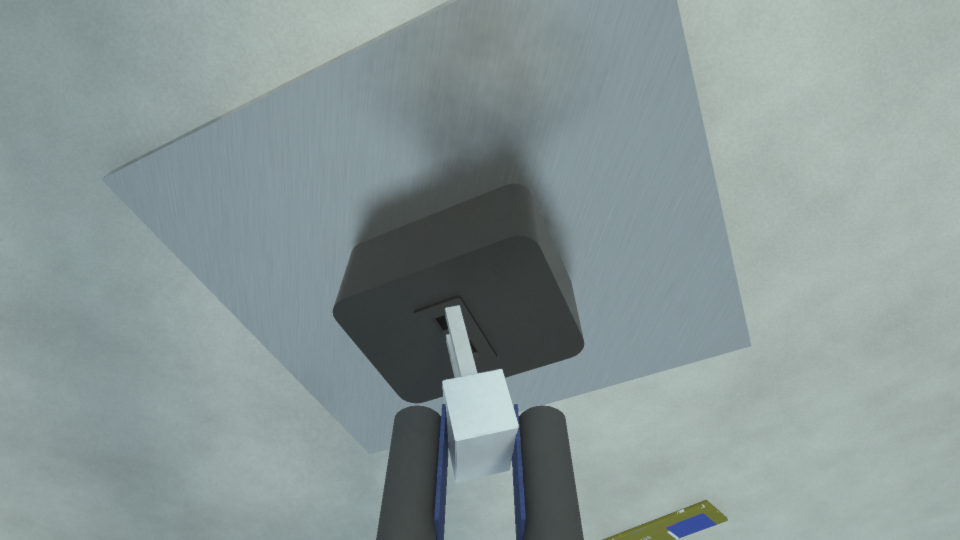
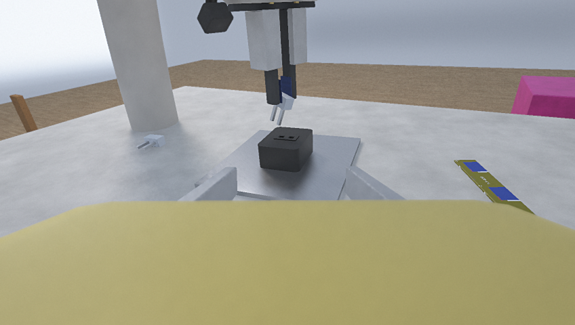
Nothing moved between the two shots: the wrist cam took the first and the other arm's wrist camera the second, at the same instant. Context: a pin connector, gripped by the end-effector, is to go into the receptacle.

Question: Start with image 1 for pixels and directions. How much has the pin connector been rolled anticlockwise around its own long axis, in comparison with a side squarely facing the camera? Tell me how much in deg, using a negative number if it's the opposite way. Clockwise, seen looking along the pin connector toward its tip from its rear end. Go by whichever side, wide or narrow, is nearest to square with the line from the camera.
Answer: -7

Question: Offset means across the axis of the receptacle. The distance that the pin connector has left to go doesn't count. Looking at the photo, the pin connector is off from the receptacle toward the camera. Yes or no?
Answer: Yes

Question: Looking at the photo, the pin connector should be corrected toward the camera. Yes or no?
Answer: No

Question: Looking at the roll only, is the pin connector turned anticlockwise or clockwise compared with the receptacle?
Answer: clockwise

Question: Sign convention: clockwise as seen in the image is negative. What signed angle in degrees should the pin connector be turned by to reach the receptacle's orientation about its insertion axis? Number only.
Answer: 24

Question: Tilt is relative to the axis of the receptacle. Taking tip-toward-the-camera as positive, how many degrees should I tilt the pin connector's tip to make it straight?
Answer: -13 degrees

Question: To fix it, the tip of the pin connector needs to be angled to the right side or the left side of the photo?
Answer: It needs to be angled to the right side.

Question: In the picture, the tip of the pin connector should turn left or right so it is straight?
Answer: right
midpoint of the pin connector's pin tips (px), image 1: (452, 324)
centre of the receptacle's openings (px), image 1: (456, 337)
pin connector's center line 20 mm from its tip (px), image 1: (470, 395)
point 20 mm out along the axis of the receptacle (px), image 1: (453, 390)
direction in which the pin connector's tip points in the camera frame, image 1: [-0.23, -0.76, 0.61]
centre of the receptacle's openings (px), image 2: (286, 136)
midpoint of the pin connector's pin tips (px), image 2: (275, 122)
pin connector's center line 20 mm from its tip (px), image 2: (279, 106)
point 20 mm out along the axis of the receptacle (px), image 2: (285, 120)
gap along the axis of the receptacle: 13.4 mm
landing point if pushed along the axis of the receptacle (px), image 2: (275, 133)
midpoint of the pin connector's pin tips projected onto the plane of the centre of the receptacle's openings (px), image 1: (454, 290)

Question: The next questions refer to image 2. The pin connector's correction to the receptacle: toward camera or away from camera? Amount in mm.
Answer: Toward camera, 13.0 mm.

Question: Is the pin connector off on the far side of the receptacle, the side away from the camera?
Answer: Yes
